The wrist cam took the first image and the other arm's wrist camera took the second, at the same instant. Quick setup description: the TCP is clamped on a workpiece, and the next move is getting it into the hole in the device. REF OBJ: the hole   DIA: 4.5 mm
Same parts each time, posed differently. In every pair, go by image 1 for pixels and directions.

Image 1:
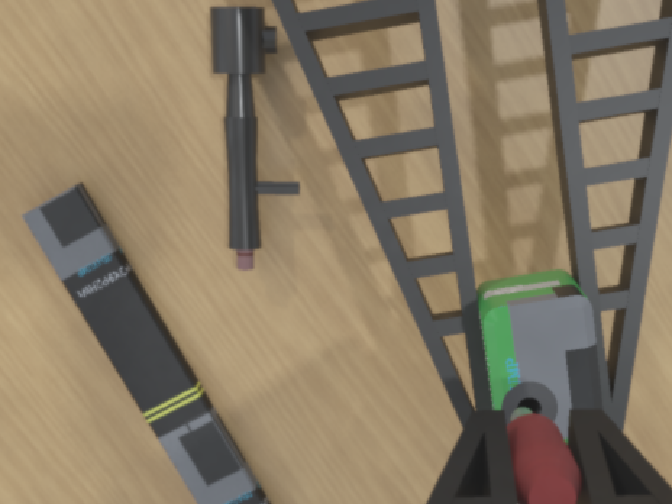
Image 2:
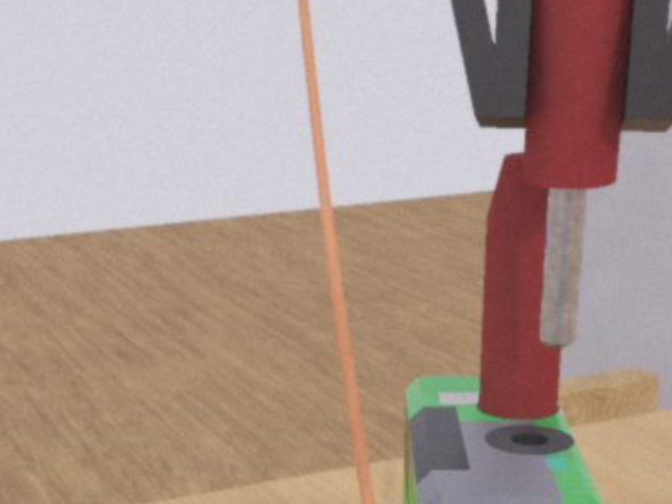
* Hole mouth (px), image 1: (529, 408)

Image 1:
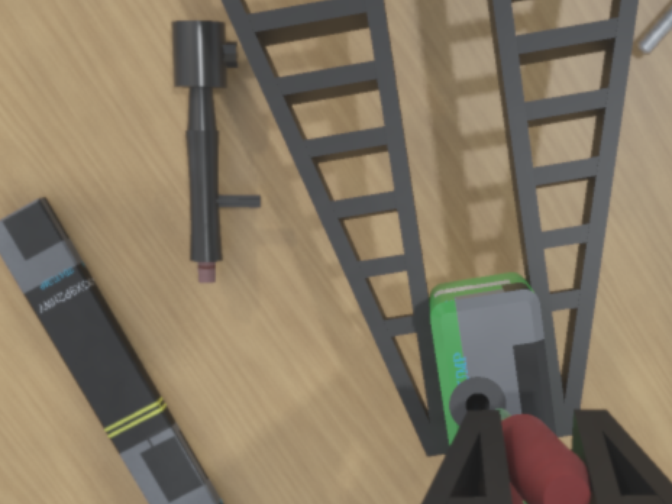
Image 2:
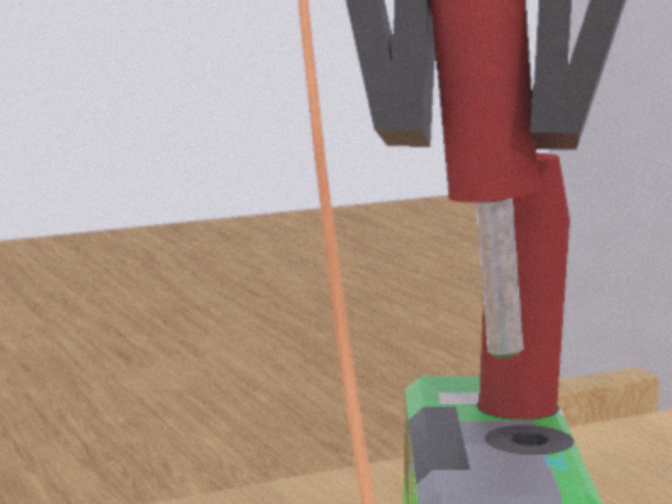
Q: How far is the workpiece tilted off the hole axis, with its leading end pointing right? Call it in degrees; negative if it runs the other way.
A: -7
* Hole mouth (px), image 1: (477, 404)

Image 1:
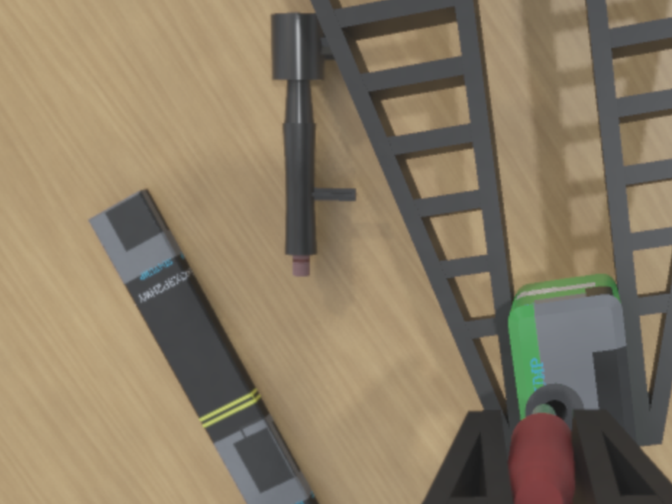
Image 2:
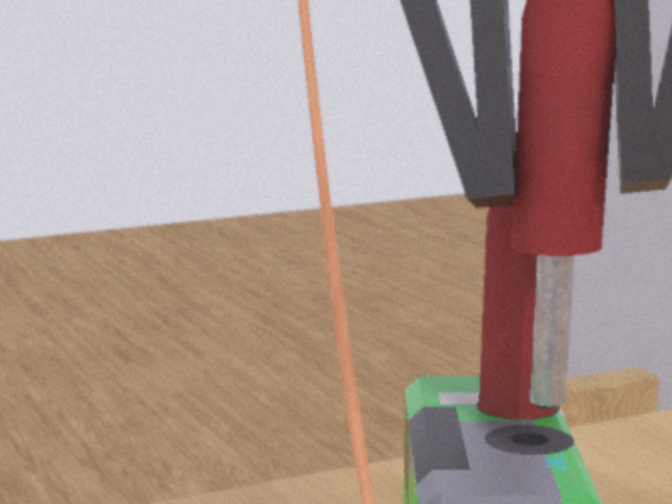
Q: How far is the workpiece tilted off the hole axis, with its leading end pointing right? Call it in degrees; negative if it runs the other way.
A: 0
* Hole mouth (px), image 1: (554, 412)

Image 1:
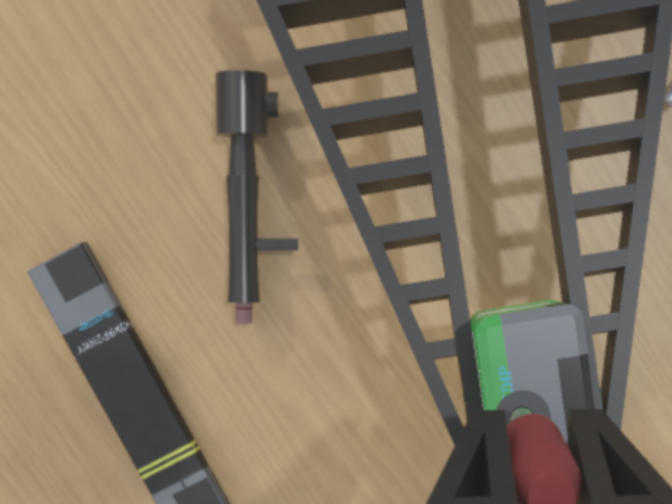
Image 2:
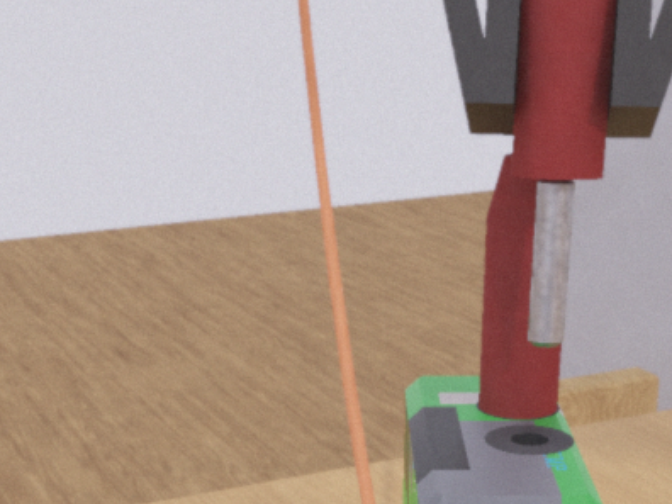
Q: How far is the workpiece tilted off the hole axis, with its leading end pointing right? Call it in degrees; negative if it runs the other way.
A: 0
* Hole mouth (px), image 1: (522, 418)
